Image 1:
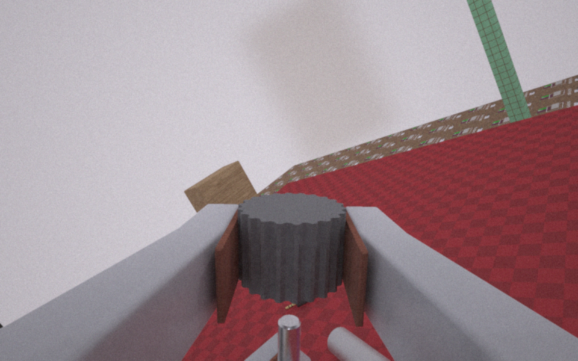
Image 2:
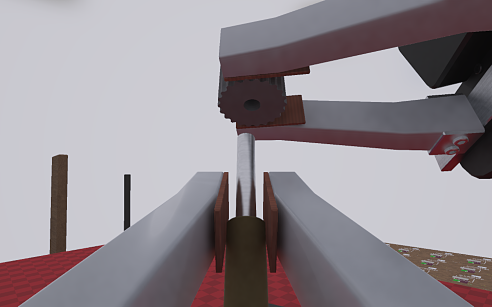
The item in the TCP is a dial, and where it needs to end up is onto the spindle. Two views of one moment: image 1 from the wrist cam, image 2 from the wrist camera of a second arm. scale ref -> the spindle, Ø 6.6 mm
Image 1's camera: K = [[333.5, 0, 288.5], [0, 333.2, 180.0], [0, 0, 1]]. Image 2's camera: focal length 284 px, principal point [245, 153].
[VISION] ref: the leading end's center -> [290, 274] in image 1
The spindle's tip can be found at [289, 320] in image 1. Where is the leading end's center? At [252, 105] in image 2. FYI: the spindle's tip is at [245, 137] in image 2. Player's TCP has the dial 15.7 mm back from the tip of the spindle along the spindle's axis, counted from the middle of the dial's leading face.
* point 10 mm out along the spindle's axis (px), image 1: [290, 288]
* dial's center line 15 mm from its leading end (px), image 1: [291, 221]
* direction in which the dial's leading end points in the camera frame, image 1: [-0.02, 0.98, 0.21]
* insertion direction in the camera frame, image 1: [-0.02, 0.98, 0.21]
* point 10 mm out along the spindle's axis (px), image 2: [245, 116]
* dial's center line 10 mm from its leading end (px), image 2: [251, 87]
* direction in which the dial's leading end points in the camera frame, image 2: [0.00, 0.84, -0.54]
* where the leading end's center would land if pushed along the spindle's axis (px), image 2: [252, 136]
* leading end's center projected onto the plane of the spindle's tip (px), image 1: [289, 326]
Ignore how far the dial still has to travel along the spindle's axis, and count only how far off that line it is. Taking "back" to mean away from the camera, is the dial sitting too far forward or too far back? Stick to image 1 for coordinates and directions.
too far forward
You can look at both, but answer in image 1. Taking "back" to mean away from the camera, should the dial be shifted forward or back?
back
